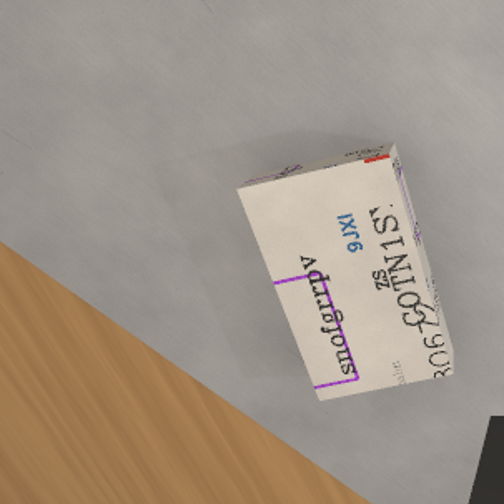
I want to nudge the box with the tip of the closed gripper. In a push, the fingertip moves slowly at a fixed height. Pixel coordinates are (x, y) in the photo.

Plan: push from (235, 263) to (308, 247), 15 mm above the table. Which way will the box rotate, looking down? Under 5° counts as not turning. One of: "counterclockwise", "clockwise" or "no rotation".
clockwise
